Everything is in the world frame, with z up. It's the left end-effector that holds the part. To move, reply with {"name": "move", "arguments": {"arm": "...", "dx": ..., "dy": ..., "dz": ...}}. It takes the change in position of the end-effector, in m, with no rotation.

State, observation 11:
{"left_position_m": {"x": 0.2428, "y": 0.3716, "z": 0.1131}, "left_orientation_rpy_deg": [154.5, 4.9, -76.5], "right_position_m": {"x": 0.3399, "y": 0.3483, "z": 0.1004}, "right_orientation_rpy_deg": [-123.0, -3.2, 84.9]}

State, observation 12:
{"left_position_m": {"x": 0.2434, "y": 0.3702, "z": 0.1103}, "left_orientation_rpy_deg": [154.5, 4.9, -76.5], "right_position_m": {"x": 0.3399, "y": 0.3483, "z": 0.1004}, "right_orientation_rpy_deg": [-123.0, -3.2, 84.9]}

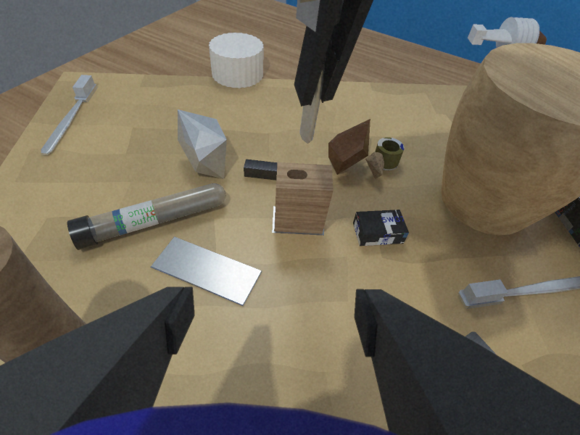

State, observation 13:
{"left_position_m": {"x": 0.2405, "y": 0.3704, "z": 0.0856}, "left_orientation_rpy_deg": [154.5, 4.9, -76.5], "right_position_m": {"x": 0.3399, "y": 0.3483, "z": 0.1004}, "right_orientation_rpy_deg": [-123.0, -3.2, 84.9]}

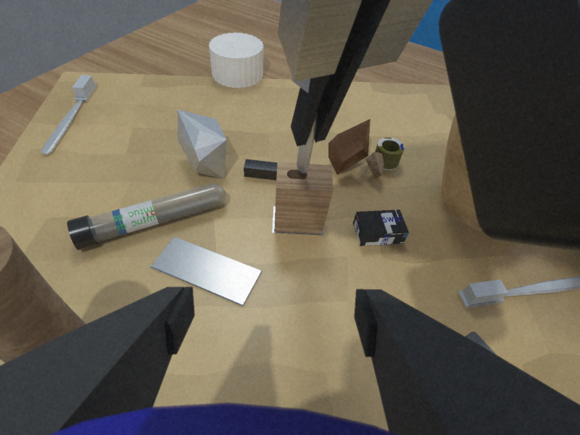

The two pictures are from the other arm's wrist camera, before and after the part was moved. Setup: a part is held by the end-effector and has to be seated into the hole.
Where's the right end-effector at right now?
{"x": 0.3399, "y": 0.3483, "z": 0.1004}
